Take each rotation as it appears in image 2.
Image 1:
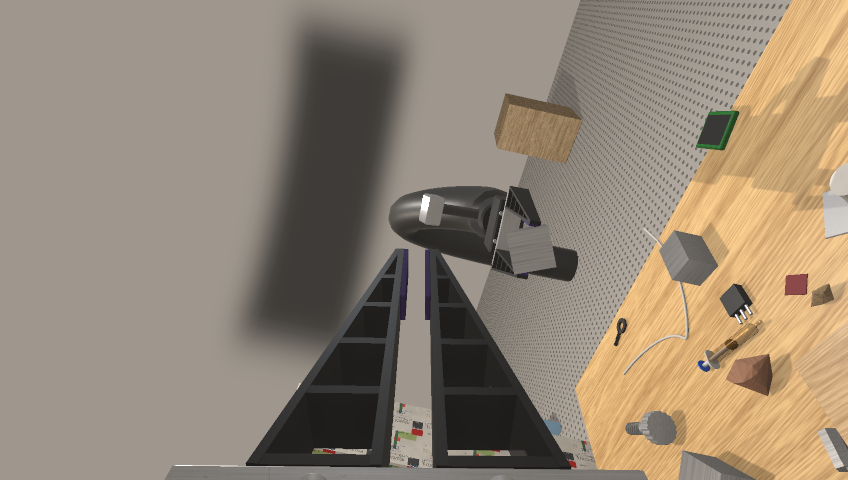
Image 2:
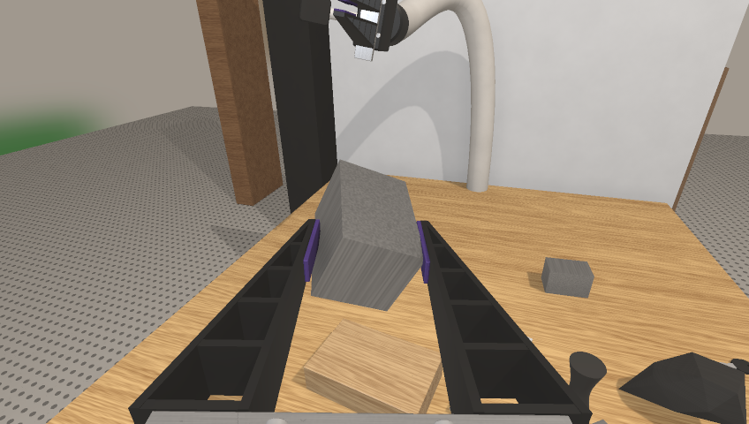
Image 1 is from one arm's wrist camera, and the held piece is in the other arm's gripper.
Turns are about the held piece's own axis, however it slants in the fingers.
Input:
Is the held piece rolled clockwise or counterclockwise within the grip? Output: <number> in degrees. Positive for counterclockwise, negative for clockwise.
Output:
-24
